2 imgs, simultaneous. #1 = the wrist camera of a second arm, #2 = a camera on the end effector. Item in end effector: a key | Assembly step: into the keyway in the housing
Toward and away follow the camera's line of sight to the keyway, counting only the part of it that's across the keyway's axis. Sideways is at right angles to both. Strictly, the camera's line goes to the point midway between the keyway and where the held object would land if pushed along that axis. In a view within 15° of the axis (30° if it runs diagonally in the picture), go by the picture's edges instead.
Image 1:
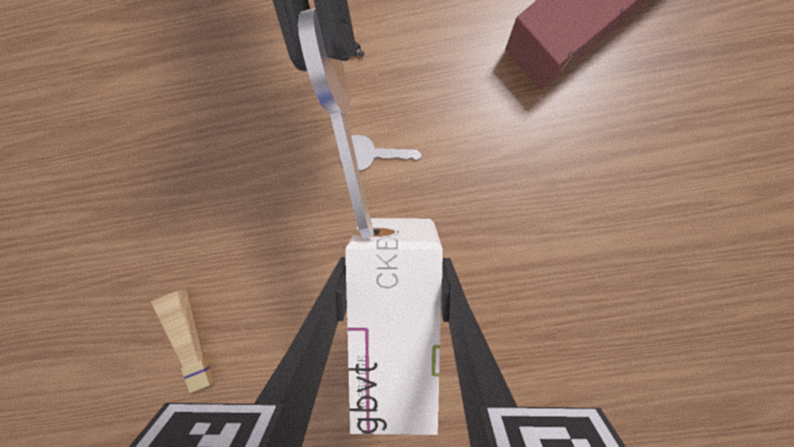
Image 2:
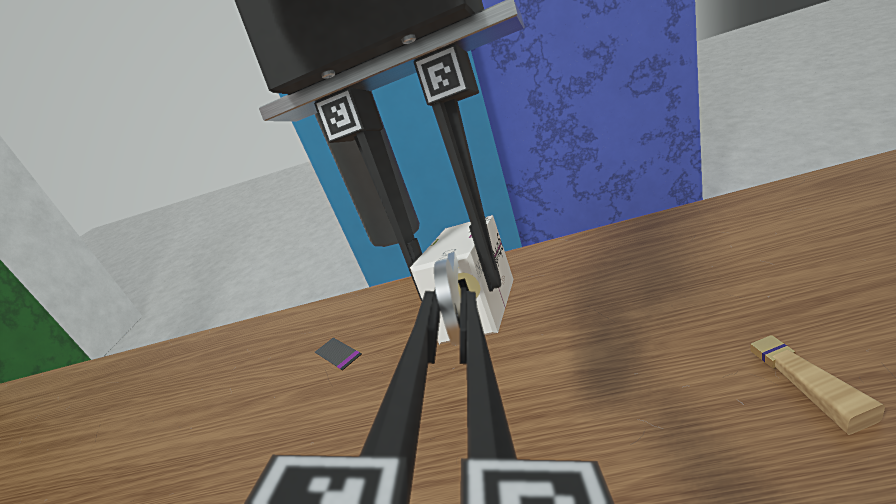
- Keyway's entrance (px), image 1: (374, 232)
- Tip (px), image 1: (368, 236)
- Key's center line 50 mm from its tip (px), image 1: (322, 47)
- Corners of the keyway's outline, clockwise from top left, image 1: (369, 229), (380, 229), (378, 235), (367, 235)
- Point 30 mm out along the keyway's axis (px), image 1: (373, 132)
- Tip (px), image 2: (453, 259)
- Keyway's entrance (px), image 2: (464, 287)
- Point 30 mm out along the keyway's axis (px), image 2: (446, 321)
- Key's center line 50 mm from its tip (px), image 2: (450, 307)
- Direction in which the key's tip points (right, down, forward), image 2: [0.02, -0.27, 0.96]
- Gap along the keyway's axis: 1.8 mm
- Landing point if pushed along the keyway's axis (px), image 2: (454, 257)
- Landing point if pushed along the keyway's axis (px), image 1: (368, 242)
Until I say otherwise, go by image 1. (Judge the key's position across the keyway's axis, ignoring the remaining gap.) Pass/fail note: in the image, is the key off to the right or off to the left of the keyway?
Off to the left
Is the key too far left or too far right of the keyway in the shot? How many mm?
Left, 1.7 mm
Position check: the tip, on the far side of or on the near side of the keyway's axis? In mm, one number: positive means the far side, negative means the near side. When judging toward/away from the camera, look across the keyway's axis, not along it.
-13.2
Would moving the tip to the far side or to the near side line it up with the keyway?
Far side
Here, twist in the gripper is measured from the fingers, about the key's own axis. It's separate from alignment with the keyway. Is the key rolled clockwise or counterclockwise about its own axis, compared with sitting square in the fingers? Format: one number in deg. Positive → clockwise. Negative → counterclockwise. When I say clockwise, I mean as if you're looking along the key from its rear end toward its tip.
-14.6
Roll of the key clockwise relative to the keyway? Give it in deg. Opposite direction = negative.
4.5
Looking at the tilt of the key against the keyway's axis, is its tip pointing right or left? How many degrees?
Right, 12.6°
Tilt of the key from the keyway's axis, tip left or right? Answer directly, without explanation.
Right
